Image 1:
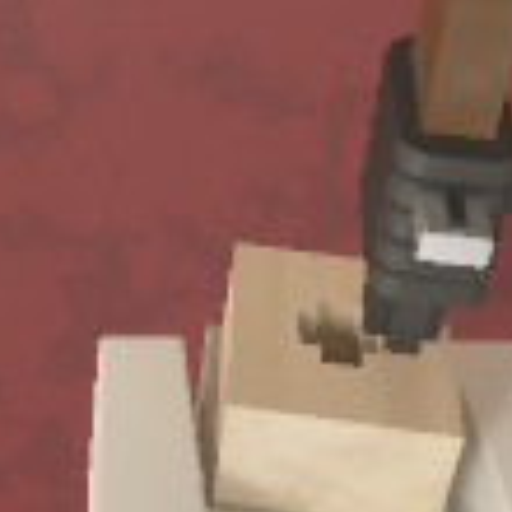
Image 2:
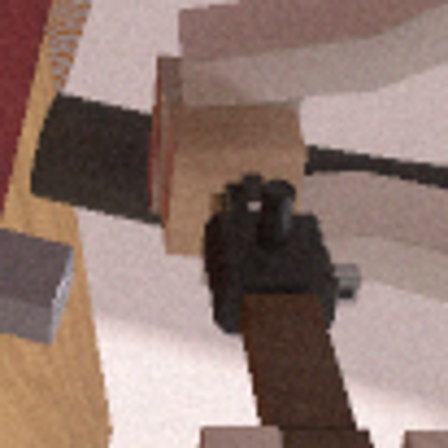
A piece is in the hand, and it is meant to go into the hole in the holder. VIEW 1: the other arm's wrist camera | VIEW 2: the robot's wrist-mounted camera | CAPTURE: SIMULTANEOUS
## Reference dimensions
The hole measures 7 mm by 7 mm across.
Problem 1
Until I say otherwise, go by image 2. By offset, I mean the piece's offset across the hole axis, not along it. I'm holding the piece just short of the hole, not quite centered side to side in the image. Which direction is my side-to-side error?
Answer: Rightward.
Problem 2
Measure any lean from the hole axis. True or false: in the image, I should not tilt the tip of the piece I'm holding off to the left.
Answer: True
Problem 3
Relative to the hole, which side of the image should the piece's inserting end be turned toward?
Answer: Right
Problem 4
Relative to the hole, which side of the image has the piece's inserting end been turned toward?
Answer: Left
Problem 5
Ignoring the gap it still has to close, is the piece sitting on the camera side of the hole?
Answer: Yes
